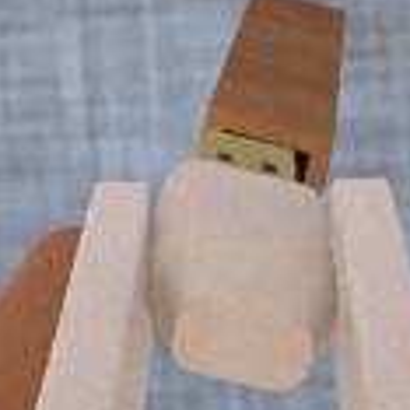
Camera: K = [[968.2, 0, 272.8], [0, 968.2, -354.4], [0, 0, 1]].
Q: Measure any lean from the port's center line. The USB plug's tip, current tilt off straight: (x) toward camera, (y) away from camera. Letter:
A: x
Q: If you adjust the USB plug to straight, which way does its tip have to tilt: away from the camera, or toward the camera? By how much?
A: Away from the camera, 2 degrees
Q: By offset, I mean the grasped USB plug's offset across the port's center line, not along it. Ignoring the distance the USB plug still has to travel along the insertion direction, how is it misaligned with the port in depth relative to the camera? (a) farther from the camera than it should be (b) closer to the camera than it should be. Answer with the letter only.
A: b
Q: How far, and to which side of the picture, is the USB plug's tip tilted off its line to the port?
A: 8° to the left
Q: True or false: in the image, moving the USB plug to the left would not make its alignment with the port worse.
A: False
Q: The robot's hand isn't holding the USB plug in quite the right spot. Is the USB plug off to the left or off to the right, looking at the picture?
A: It's off to the left.
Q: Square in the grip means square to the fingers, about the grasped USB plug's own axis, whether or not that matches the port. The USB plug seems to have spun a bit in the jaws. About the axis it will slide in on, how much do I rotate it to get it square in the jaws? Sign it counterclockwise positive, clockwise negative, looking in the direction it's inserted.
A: 15°
